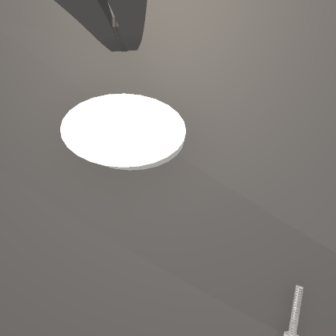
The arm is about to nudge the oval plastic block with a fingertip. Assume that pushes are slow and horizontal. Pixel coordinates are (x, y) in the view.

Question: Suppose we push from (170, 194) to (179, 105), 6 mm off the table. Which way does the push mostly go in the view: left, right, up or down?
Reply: up

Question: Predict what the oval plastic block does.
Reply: It slides, and turns counterclockwise by about 50° (seen from above).
